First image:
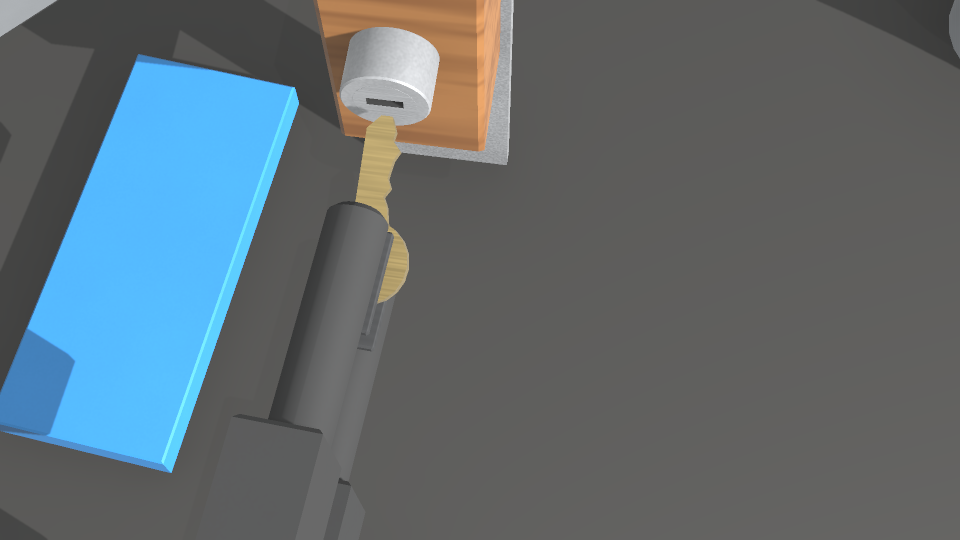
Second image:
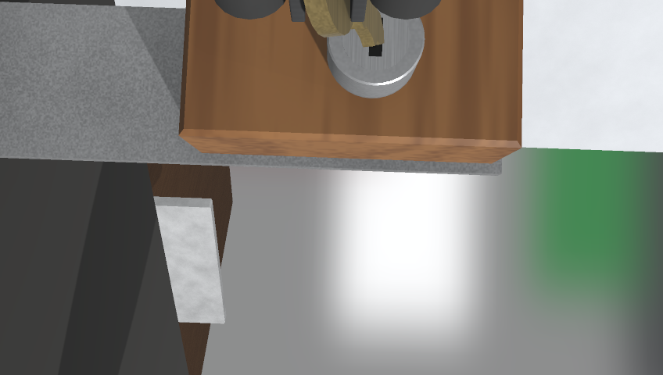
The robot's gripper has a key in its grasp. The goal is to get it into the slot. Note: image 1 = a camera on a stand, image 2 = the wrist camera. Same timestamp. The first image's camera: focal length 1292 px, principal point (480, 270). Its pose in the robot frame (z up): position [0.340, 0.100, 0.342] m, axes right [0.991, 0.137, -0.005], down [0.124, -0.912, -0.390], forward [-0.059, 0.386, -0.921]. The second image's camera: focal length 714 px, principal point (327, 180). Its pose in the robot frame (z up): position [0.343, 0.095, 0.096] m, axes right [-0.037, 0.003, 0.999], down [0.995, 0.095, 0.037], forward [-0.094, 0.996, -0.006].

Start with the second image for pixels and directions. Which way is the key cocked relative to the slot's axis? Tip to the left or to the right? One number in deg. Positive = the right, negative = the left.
+18
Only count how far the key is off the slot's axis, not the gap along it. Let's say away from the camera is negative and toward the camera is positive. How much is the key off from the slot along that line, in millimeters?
+1.2 mm
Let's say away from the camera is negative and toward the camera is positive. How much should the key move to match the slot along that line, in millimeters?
-1.2 mm
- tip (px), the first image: (387, 117)
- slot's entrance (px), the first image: (384, 102)
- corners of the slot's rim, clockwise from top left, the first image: (365, 97), (403, 101), (403, 108), (366, 103)
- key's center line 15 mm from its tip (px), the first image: (377, 186)
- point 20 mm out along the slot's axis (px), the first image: (368, 186)
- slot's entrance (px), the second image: (375, 36)
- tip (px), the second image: (378, 38)
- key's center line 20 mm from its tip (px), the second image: (349, 2)
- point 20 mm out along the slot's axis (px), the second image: (383, 2)
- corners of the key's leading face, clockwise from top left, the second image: (372, 32), (384, 31), (384, 43), (372, 44)
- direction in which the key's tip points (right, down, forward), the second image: [0.31, 0.12, 0.94]
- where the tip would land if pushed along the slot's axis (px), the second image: (377, 43)
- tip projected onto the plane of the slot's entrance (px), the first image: (390, 103)
